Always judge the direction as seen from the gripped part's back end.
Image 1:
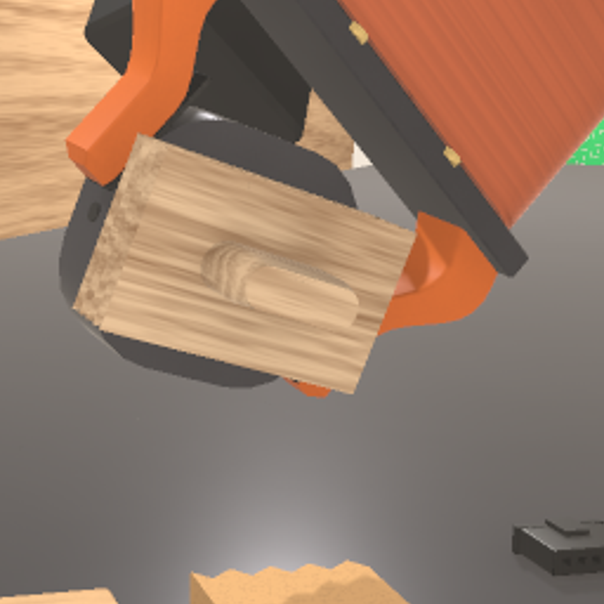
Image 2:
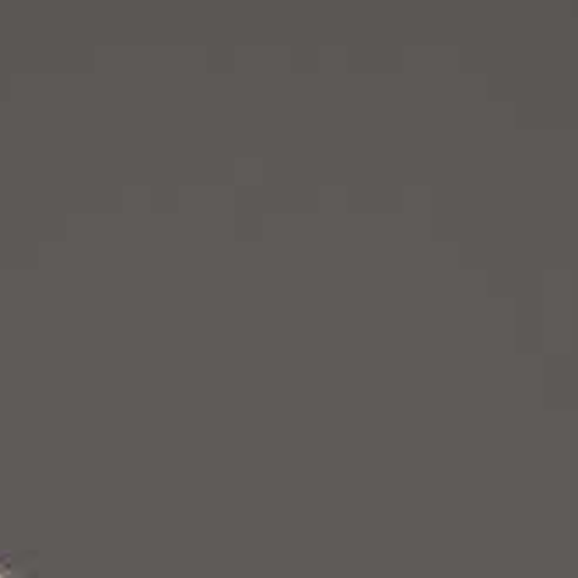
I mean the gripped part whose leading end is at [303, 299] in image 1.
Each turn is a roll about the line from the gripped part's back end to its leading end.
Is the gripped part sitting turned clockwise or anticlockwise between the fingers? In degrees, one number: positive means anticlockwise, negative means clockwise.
-25
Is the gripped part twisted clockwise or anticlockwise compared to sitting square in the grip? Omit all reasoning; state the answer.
clockwise
